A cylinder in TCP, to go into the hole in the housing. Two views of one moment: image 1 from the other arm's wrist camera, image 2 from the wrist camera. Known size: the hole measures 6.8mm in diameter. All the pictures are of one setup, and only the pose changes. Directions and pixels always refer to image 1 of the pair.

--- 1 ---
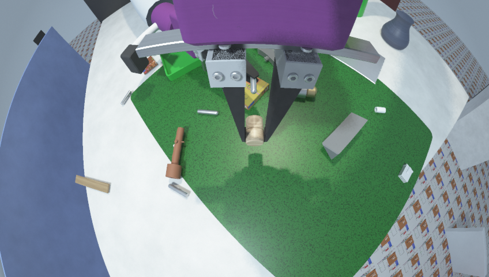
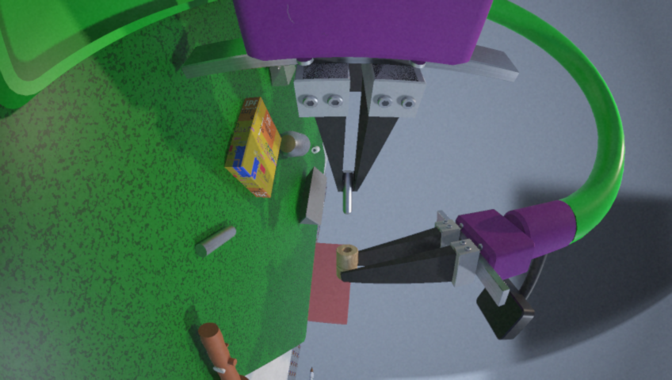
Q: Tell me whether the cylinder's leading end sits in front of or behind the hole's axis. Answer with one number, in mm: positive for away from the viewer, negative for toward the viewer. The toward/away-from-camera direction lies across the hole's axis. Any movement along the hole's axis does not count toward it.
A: 0
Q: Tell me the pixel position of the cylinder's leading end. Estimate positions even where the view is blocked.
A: (253, 93)
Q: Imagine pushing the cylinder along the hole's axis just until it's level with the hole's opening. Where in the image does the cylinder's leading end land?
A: (254, 119)

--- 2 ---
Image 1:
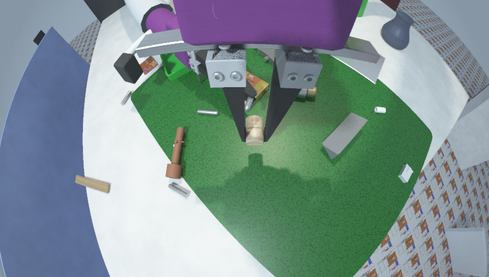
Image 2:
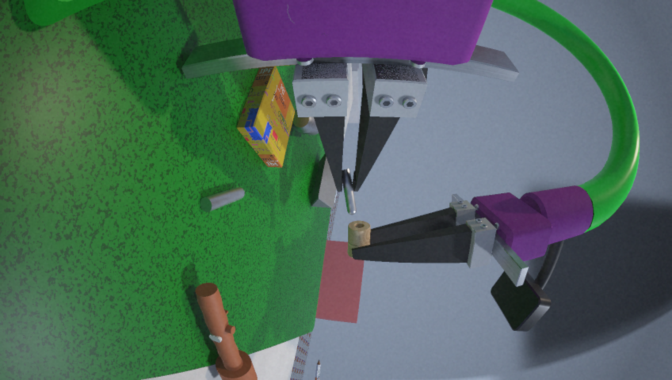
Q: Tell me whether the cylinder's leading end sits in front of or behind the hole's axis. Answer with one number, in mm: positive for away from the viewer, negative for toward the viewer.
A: 5
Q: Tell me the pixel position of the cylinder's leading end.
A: (246, 110)
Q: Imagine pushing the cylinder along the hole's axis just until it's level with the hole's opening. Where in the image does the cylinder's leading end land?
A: (246, 121)

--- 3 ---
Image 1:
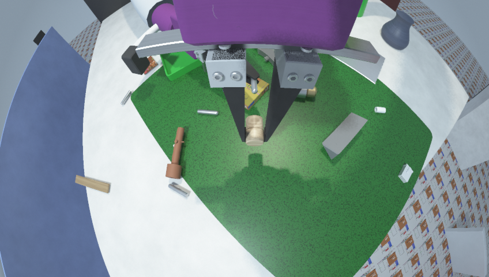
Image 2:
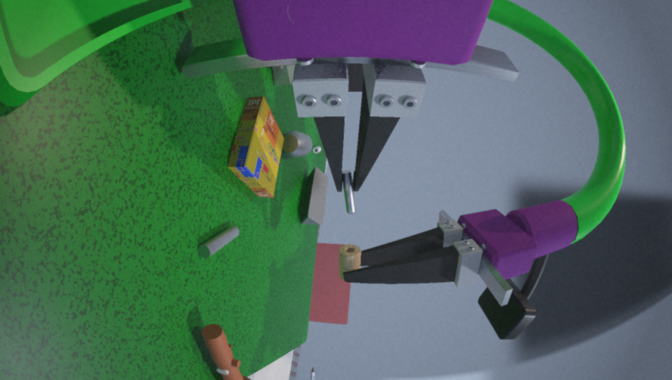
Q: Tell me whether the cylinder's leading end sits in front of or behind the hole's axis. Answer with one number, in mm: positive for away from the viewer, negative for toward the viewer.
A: -1
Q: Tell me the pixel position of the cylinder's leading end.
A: (254, 93)
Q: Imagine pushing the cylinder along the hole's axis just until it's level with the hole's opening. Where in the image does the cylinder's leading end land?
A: (255, 118)

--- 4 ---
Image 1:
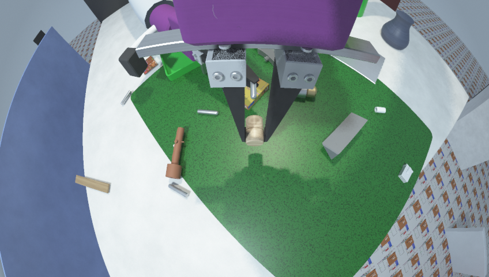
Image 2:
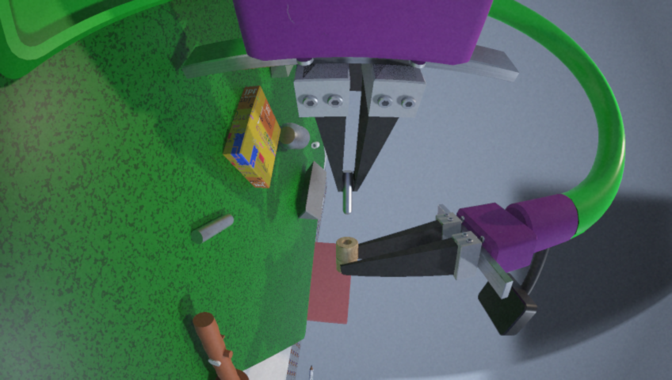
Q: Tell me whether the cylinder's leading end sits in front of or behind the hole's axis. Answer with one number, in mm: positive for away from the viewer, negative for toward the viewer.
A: 0
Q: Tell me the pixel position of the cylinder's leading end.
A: (253, 98)
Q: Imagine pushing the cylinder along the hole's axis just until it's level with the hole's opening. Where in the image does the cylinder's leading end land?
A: (254, 118)

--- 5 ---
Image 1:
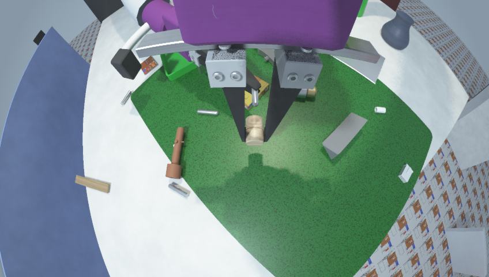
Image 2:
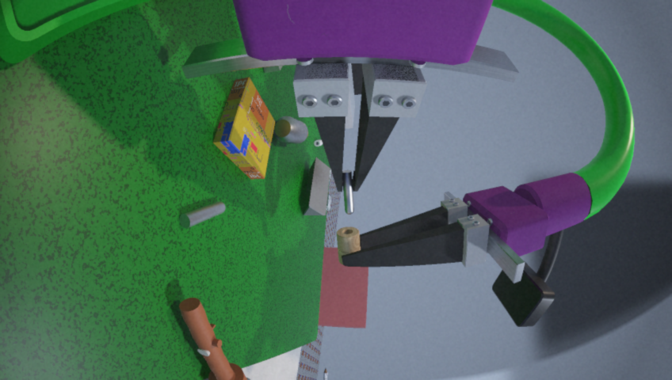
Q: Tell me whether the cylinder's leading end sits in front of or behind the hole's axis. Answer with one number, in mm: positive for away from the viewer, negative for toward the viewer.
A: -2
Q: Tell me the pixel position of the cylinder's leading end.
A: (255, 106)
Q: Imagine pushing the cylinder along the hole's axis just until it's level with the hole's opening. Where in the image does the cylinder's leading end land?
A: (256, 117)

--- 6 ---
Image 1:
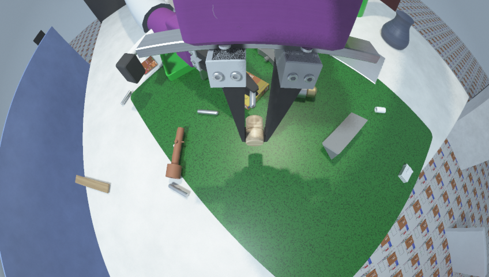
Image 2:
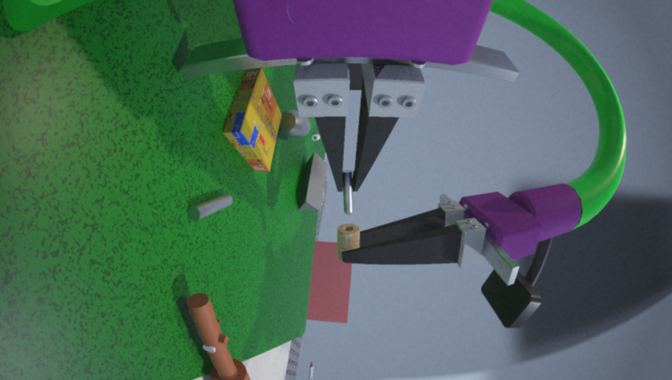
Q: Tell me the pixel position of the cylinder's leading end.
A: (252, 108)
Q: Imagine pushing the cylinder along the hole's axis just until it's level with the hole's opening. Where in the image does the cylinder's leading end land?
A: (252, 119)
